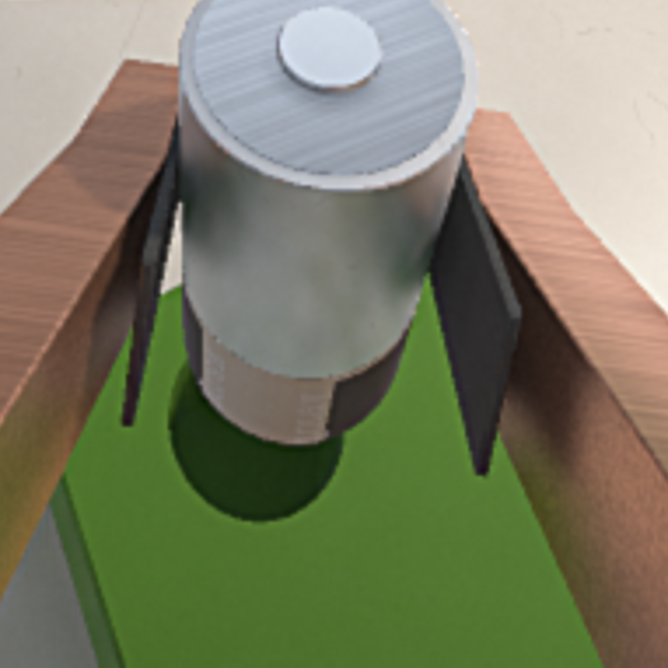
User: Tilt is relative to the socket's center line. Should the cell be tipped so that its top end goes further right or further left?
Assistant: right
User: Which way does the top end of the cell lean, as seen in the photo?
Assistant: Left
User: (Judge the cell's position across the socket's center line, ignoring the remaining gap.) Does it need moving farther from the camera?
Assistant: Yes.
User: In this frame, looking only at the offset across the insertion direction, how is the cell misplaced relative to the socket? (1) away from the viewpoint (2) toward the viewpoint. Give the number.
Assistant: 2
